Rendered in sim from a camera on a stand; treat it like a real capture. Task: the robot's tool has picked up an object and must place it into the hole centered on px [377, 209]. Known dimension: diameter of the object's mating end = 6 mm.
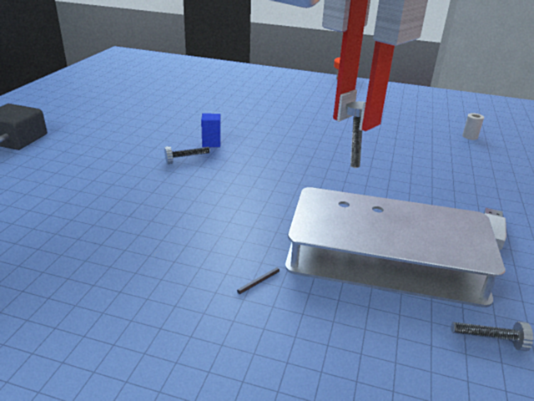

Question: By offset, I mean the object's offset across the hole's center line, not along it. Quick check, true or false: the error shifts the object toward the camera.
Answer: True

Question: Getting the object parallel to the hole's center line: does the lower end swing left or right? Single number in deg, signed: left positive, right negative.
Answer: 5

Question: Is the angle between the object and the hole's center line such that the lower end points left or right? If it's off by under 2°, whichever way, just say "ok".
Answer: Right

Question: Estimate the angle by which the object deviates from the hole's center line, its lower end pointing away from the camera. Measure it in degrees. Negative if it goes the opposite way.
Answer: -3
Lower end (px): (355, 166)
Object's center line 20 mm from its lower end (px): (357, 134)
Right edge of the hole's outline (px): (383, 210)
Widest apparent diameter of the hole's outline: 12 px
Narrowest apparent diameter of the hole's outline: 6 px
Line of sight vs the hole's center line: 58°
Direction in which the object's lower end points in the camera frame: [0.03, 0.88, 0.48]
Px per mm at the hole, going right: 1.6
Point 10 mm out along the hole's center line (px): (380, 196)
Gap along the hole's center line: 35.3 mm
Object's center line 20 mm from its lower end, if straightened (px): (360, 135)
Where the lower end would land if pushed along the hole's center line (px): (347, 215)
